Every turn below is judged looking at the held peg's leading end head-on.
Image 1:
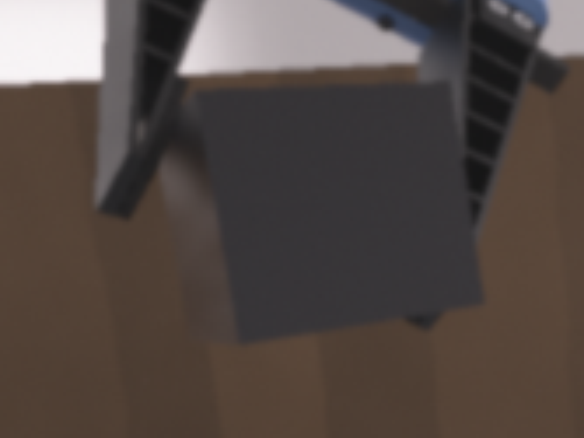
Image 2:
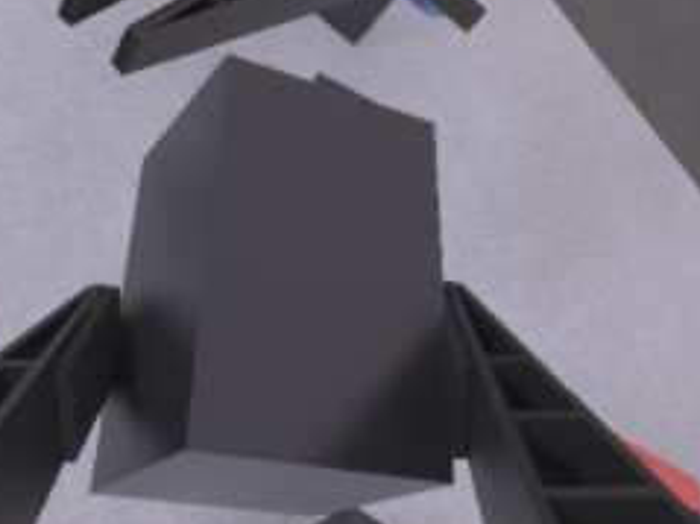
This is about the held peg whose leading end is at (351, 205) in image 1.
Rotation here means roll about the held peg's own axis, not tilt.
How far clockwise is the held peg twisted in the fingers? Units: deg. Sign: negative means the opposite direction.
-30
